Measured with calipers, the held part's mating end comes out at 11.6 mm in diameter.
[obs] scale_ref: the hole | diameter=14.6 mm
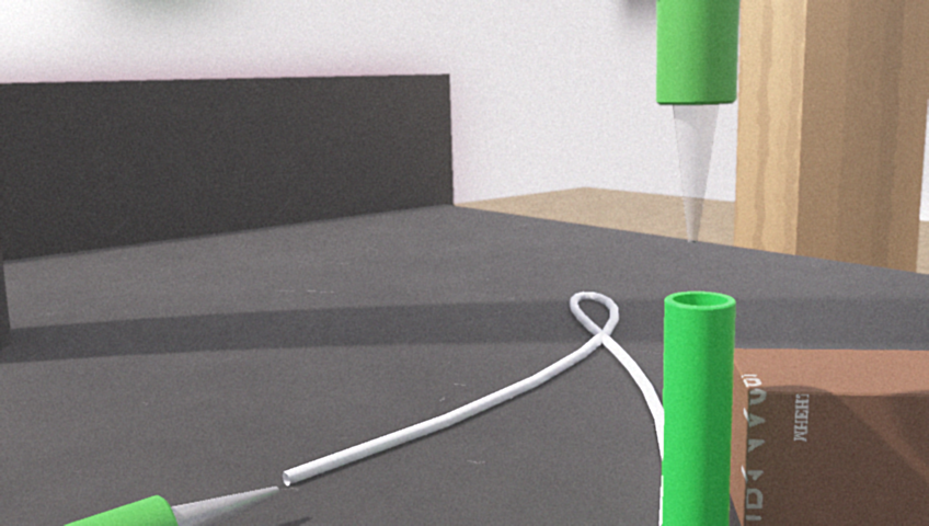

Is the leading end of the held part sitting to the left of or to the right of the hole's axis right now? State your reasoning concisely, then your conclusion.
Bottom at (692, 241), hole at (700, 299)
Gap along the axis ≈ 16.4 mm
Pushed straight in, it lands at (691, 302)
Its miss has a component of 8.4 px to the left
Scale that way ≈ 3.88 px/mm
Offset = 8.4 / 3.88 = 2.2 mm
=> Left
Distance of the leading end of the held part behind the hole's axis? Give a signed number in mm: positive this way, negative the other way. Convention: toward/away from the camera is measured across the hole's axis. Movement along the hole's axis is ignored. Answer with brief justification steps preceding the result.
Bottom at (692, 241), hole at (700, 299)
Gap along the axis ≈ 16.4 mm
Pushed straight in, it lands at (691, 302)
Its miss has a component of 3.5 px toward the viewer
Scale that way ≈ 0.89 px/mm
Offset = 3.5 / 0.89 = 3.9 mm
=> -3.9
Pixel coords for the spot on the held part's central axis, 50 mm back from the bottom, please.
(697, 44)
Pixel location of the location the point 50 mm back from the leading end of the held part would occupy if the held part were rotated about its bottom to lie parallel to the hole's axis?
(697, 44)
